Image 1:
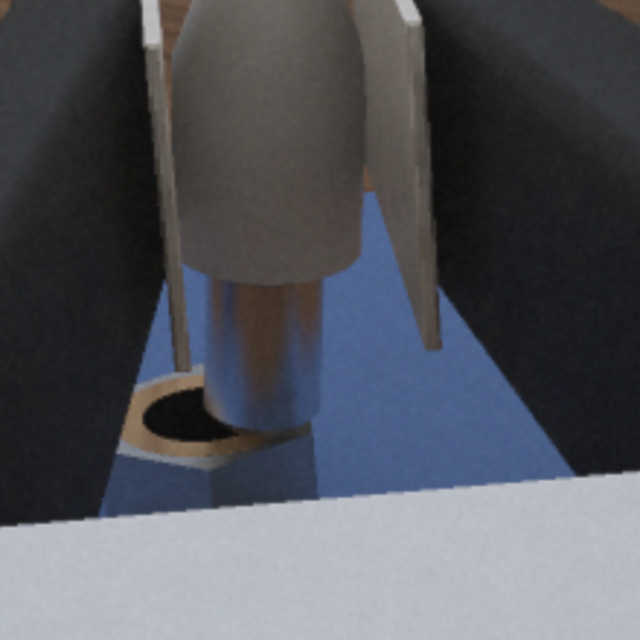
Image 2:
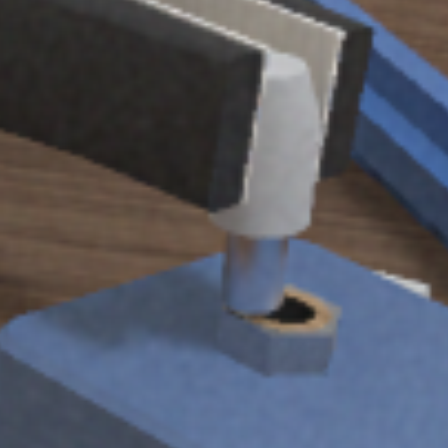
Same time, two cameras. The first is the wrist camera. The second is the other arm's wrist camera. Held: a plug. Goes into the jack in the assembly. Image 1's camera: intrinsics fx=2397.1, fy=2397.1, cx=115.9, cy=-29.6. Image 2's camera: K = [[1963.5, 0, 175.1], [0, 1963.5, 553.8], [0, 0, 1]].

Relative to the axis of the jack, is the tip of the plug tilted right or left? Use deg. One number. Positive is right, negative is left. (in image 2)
4

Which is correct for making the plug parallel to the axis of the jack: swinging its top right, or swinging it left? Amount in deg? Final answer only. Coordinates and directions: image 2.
Right, 4°

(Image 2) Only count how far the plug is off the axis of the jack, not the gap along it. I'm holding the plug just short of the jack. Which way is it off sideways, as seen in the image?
Left.

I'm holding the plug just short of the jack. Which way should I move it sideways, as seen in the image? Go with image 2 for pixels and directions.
Right.

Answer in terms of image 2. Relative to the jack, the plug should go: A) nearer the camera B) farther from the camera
B

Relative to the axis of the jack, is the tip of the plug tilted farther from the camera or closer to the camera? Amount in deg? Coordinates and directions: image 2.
Farther, 3°

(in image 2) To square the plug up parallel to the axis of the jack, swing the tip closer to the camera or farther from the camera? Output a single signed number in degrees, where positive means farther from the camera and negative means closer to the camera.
-3
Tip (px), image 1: (262, 418)
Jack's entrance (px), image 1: (204, 414)
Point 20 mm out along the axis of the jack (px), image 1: (182, 167)
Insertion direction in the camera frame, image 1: [0.09, 0.96, 0.26]
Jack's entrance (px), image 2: (282, 309)
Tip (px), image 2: (250, 306)
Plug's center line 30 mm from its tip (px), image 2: (269, 104)
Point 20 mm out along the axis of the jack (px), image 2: (307, 176)
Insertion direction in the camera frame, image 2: [-0.14, 0.84, 0.52]
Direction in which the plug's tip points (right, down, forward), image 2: [-0.06, 0.82, 0.57]
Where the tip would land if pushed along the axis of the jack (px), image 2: (250, 309)
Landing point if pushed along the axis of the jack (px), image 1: (262, 423)
